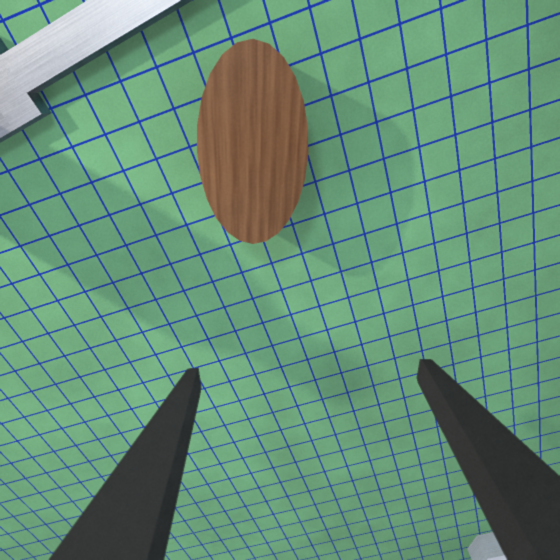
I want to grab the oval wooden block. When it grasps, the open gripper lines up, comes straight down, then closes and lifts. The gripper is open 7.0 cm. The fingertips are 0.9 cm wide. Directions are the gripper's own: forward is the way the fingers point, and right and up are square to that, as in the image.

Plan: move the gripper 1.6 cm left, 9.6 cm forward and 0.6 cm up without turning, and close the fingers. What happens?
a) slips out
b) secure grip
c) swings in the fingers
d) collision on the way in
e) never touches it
e

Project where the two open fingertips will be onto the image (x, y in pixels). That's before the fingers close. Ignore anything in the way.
[196, 251] and [326, 246]

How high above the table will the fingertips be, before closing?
2.0 cm

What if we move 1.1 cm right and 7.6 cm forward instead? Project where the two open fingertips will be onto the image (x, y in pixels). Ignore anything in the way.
[245, 273] and [385, 268]

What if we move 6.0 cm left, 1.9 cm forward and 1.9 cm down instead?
[57, 389] and [240, 382]

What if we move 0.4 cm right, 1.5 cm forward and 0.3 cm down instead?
[220, 355] and [414, 348]

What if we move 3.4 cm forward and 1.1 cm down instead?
[215, 342] and [384, 335]
